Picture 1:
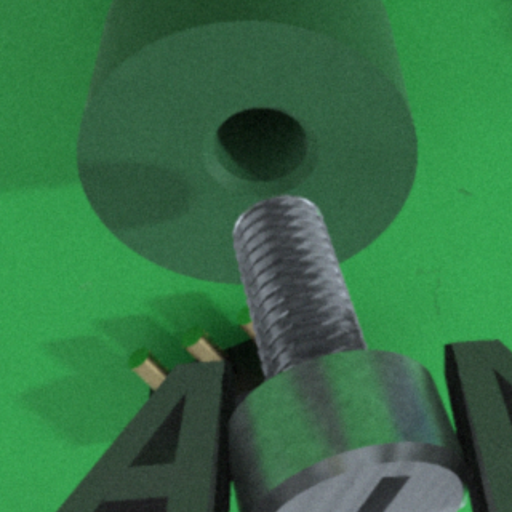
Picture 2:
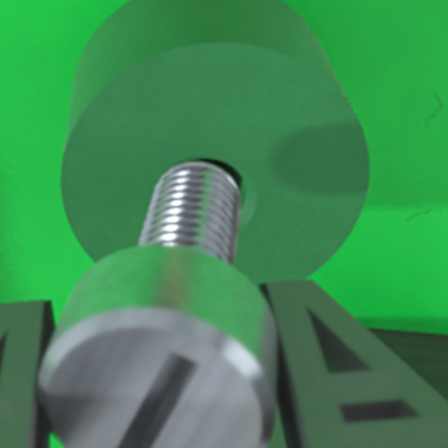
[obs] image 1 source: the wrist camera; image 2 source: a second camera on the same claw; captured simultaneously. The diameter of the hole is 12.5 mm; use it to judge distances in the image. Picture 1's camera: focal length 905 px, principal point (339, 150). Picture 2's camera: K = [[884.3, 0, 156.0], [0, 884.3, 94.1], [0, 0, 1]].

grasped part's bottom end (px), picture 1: (276, 226)
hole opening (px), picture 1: (260, 152)
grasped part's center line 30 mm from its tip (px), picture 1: (335, 427)
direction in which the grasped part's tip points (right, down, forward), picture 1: [-0.25, -0.64, 0.73]
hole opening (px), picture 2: (204, 200)
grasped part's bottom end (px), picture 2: (197, 198)
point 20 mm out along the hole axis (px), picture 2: (217, 286)
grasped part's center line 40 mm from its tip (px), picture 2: (153, 410)
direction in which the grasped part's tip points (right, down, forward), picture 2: [0.15, -0.40, 0.91]
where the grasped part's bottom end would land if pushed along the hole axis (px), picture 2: (193, 167)
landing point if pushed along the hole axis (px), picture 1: (275, 184)
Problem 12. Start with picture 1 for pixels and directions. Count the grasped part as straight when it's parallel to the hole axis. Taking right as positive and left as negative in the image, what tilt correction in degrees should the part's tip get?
10°
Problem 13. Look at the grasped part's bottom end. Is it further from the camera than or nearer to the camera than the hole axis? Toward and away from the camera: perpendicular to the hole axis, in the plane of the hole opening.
further
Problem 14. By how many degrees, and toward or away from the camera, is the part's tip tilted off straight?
2 degrees, toward the camera.
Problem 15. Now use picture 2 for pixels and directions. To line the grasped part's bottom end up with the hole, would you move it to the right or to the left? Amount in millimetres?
right, 0.9 mm
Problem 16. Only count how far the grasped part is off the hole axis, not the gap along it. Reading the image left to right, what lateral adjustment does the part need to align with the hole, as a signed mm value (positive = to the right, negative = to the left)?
+0.9 mm
